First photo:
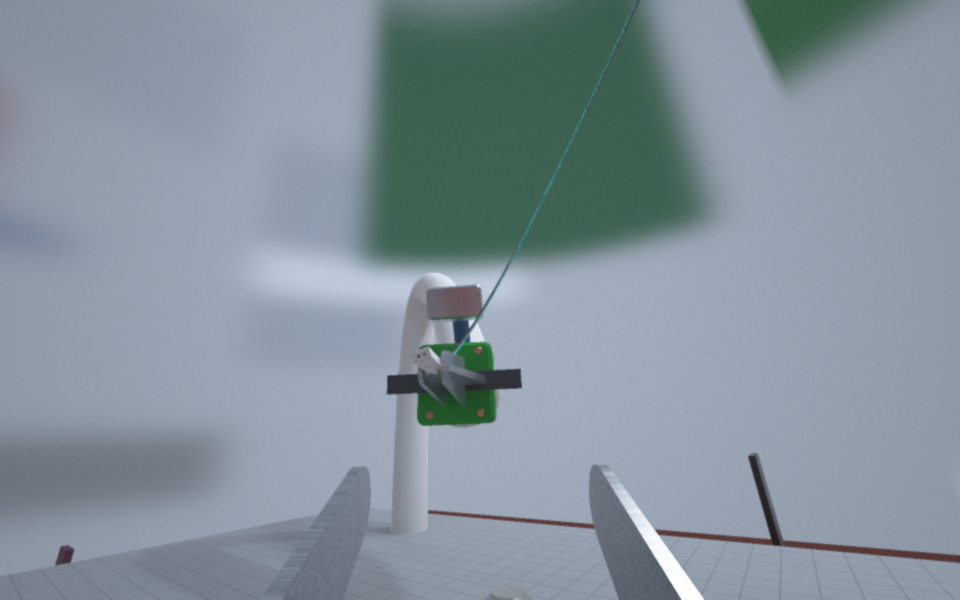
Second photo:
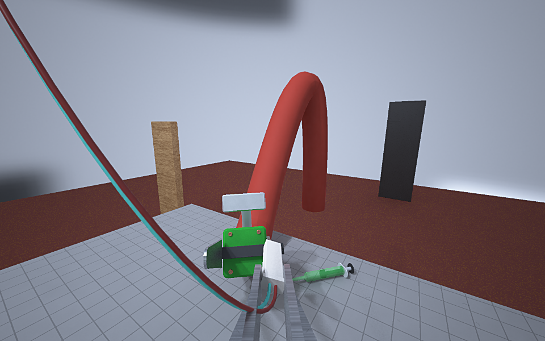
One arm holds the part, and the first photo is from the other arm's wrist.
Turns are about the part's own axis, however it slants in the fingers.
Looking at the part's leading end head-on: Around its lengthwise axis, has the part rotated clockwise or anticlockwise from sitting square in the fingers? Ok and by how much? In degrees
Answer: Anticlockwise, 18 degrees
